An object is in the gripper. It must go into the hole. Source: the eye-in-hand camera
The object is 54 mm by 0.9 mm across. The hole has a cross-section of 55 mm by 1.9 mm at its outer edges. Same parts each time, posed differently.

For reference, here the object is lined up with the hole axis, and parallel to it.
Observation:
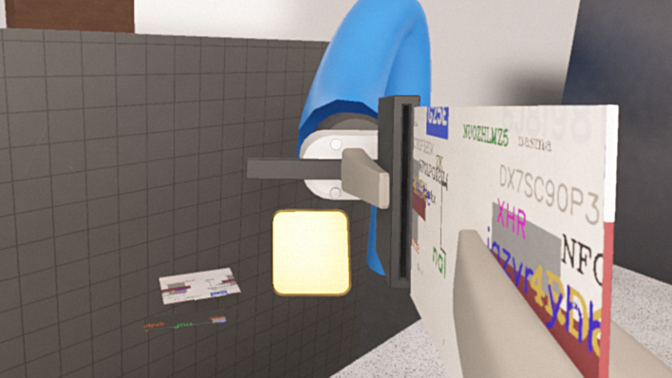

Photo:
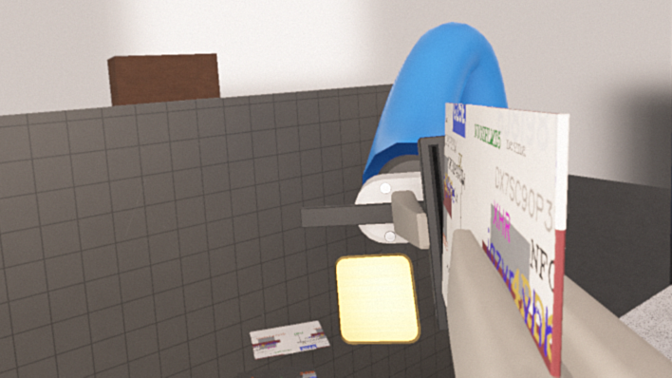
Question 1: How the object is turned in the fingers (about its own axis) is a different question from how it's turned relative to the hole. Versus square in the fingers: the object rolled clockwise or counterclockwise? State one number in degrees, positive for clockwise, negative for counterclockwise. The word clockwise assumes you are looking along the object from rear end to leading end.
-1
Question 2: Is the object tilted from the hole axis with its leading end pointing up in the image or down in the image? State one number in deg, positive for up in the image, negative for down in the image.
6
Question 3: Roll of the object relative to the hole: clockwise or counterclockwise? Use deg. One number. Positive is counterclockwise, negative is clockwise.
-6
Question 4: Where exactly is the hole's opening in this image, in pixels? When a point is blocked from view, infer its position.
(442, 232)
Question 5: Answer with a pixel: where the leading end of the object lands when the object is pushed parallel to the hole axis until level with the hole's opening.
(441, 192)

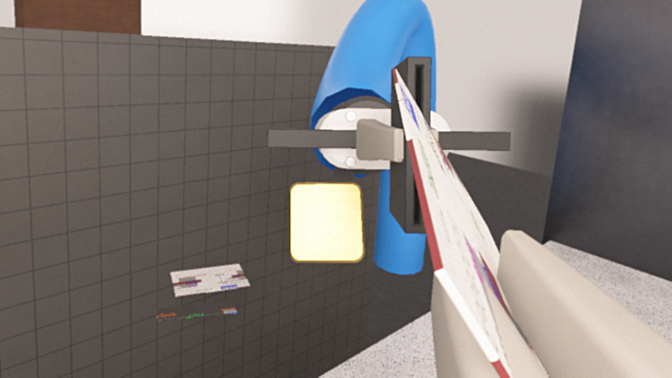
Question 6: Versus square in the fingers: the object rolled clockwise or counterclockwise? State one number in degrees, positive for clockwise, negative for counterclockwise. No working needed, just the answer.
-32
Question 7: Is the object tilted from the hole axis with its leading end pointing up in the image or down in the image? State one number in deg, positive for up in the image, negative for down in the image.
18
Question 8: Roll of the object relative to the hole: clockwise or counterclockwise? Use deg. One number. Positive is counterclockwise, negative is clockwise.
31
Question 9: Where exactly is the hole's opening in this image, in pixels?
(418, 145)
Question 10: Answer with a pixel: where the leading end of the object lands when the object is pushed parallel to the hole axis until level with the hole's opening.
(418, 145)

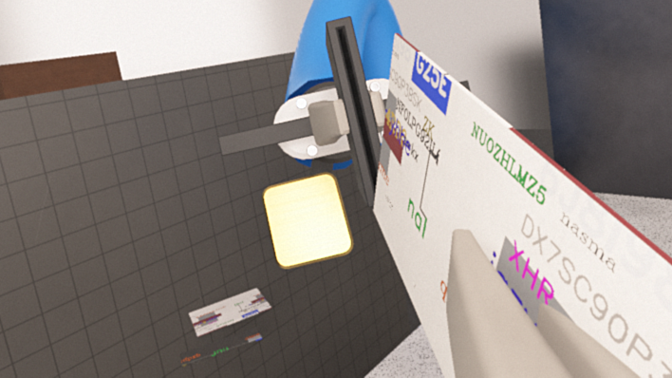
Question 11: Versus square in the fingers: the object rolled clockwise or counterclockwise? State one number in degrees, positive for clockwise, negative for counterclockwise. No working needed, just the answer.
2
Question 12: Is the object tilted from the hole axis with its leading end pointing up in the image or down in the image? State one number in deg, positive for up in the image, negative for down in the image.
26
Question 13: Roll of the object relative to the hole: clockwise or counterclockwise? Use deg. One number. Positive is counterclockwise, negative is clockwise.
-14
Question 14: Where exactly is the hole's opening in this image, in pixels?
(359, 111)
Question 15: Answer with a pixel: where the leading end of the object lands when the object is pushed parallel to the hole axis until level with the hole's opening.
(376, 129)

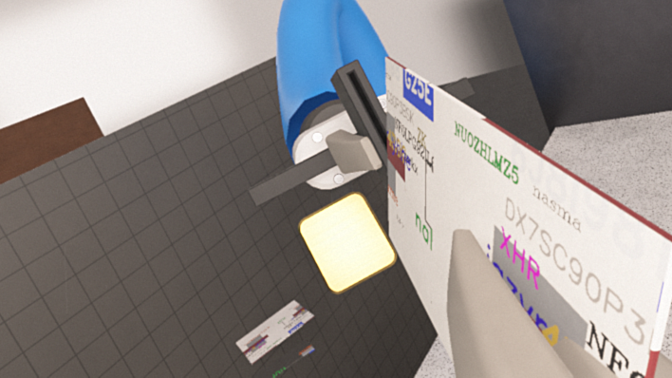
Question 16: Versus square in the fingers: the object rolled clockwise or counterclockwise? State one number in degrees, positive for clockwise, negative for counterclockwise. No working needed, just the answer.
-5
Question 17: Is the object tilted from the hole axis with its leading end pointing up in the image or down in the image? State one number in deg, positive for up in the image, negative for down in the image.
18
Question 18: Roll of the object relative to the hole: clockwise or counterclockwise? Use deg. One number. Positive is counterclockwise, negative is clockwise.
-22
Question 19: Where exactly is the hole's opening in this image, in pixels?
(388, 145)
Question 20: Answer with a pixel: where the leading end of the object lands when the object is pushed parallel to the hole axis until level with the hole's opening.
(374, 146)

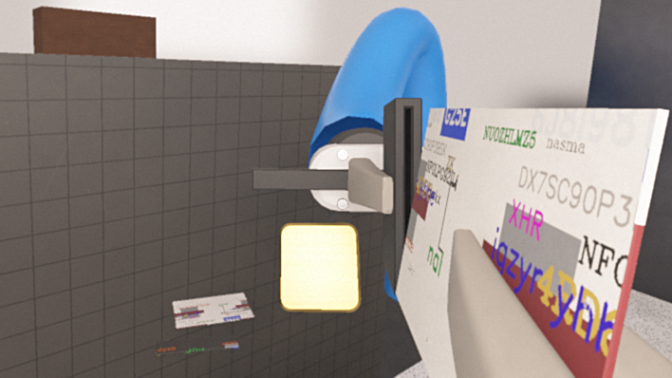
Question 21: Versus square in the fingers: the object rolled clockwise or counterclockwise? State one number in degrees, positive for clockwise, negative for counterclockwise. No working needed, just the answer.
9
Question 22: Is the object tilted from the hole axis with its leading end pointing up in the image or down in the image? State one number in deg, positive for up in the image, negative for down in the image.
4
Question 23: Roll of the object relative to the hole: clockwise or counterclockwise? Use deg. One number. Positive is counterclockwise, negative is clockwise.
-10
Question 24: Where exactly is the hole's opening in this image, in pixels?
(408, 196)
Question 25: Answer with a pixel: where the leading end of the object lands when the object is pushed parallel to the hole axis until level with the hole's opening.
(408, 196)

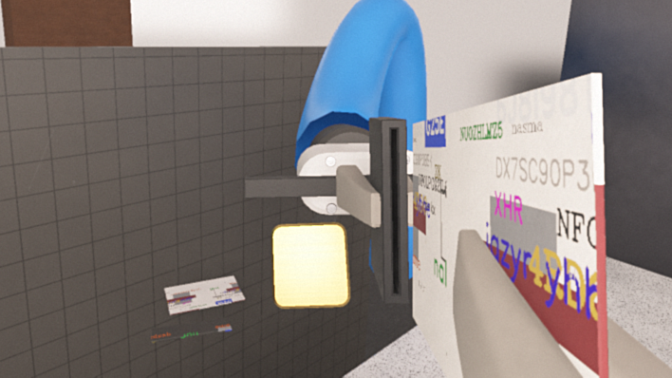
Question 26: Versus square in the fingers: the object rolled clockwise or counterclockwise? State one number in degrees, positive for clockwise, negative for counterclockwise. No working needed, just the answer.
0
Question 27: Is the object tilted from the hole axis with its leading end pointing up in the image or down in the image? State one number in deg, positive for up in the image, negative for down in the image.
-5
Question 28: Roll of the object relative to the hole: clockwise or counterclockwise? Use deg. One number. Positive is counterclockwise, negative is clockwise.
-2
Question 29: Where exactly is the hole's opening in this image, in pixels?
(395, 212)
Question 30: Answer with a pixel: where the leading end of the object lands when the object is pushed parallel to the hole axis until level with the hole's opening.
(401, 203)

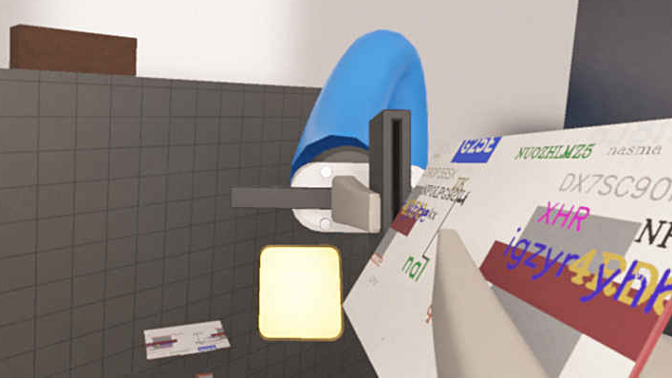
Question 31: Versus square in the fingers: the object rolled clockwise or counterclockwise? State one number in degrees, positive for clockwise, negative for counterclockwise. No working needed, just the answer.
32
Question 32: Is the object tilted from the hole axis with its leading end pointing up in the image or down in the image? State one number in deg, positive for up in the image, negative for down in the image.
0
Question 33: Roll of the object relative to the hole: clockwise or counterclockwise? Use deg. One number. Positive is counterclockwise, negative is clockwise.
-32
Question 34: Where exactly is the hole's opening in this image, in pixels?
(396, 214)
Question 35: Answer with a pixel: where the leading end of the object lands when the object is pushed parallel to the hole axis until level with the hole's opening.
(392, 221)
